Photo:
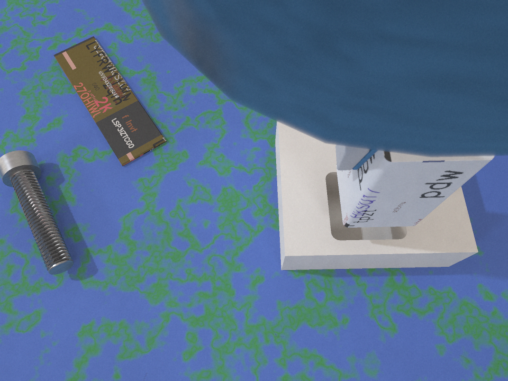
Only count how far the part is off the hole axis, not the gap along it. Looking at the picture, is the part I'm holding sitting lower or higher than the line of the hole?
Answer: lower

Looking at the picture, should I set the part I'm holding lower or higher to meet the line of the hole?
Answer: higher

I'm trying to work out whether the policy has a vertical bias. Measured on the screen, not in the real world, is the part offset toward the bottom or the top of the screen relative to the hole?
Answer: Bottom
